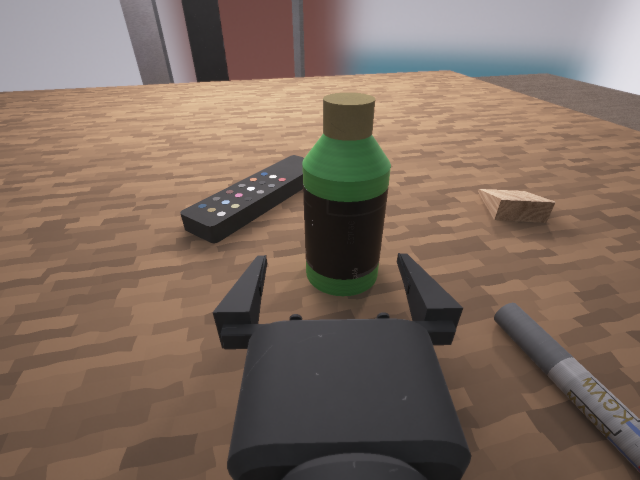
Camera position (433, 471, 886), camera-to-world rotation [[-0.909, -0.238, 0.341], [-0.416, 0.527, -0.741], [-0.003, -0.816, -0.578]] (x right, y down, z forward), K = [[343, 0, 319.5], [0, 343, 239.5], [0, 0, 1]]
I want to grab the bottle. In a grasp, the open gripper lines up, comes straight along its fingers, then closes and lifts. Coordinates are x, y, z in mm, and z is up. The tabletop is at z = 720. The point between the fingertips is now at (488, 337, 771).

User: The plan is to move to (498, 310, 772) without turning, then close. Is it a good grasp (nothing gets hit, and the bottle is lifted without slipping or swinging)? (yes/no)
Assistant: no

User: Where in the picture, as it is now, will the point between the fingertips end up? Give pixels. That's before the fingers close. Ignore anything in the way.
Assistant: (333, 228)

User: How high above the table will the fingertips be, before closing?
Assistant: 52 mm

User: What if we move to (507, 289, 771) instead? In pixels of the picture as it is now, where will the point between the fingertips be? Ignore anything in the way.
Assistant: (333, 209)

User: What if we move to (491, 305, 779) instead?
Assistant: (348, 215)
